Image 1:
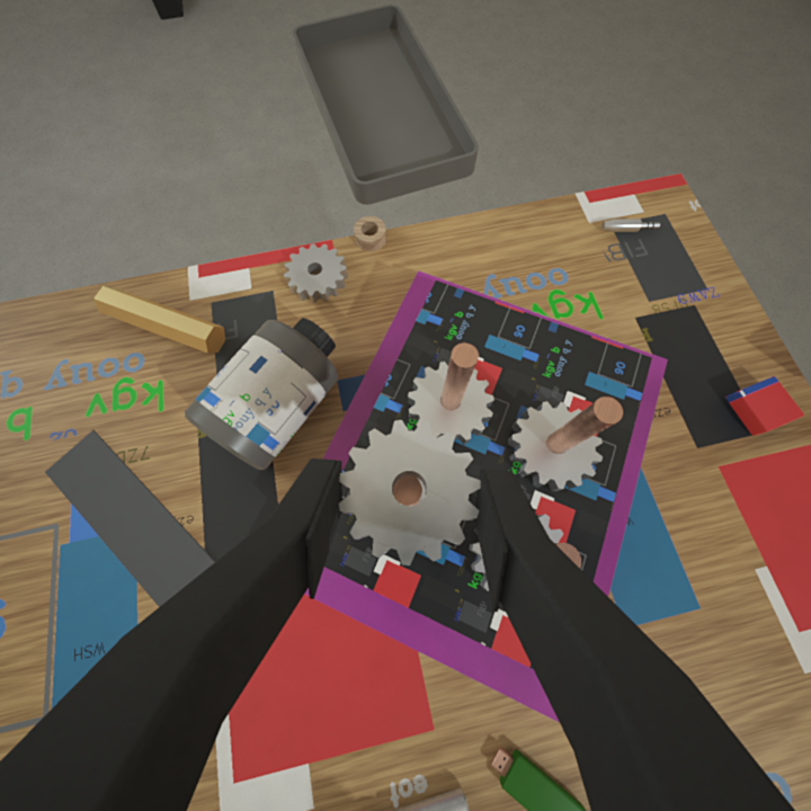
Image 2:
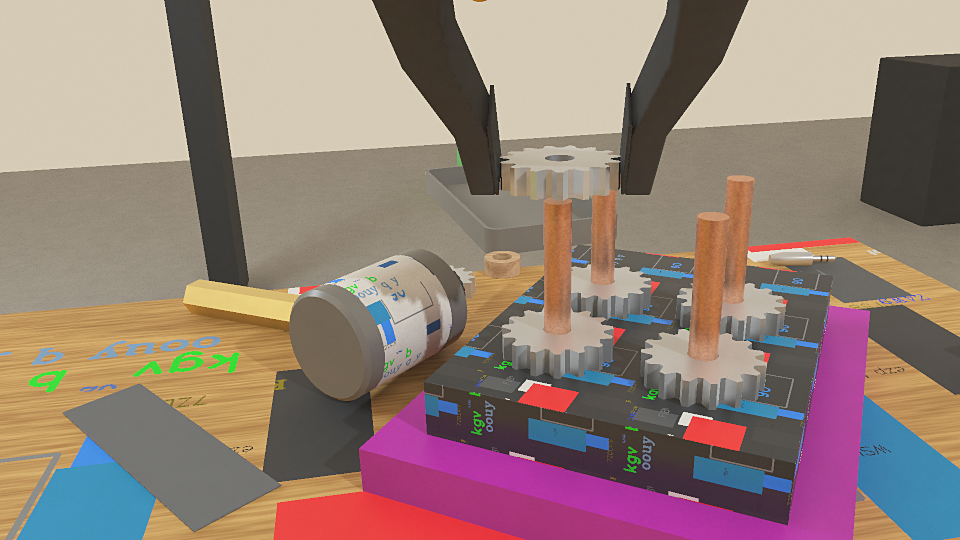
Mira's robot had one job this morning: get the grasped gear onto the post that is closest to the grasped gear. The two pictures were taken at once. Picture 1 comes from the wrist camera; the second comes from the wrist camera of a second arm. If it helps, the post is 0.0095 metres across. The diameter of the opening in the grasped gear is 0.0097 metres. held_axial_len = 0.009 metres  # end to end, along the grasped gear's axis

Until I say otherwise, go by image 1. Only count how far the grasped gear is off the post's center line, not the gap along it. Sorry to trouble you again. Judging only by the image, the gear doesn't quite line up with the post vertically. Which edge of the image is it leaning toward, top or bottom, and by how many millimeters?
Bottom, 1 mm
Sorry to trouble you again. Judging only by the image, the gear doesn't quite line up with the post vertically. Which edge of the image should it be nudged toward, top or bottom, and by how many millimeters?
Top, 1 mm
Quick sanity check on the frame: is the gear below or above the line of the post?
Below
